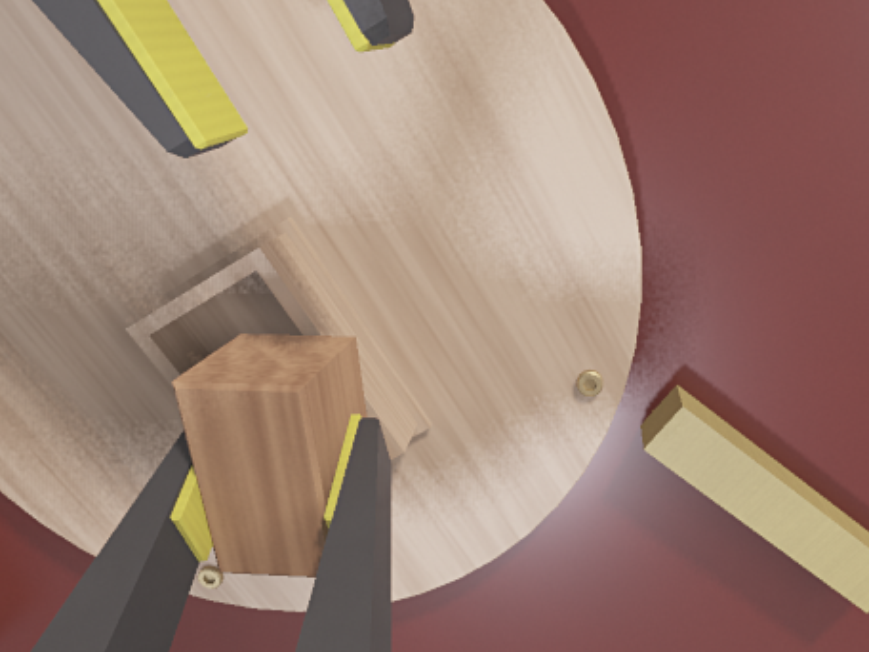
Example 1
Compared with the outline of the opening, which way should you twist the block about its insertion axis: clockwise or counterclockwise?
Twist it counterclockwise.
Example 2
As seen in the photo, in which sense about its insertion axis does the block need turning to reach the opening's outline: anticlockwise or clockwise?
anticlockwise
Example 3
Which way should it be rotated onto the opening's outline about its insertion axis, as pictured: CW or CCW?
CCW
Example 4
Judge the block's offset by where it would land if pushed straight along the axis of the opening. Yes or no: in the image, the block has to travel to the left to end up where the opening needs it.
Yes
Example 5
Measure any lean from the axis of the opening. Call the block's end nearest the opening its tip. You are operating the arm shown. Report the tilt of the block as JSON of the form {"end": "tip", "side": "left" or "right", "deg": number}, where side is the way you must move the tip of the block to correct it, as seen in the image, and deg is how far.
{"end": "tip", "side": "left", "deg": 5}
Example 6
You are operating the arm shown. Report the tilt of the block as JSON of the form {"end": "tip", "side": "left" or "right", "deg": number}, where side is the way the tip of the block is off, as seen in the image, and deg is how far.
{"end": "tip", "side": "right", "deg": 5}
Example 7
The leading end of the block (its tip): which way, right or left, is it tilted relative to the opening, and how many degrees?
Right, 5°
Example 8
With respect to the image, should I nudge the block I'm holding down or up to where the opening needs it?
up
